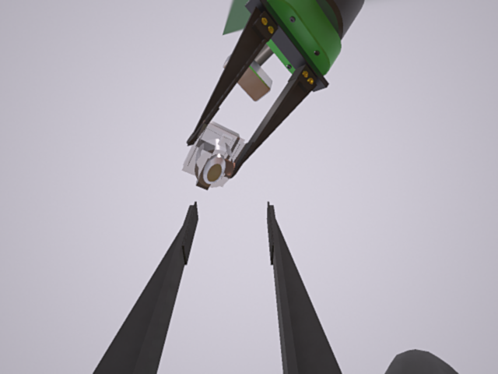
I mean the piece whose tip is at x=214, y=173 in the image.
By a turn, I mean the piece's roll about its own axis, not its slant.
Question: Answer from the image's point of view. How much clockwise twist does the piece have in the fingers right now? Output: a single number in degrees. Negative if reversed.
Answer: -18

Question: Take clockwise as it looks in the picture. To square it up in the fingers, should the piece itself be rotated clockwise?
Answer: yes

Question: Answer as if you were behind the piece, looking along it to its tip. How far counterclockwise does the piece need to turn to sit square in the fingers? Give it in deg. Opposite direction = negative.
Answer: 18

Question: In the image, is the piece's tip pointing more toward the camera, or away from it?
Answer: toward

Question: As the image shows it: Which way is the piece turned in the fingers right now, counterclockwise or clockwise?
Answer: counterclockwise
